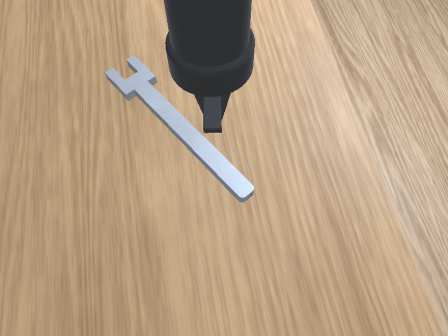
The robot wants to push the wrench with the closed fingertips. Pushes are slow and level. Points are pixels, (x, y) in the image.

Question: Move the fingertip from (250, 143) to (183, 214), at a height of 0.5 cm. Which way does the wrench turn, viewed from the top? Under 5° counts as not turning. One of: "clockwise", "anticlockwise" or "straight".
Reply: clockwise
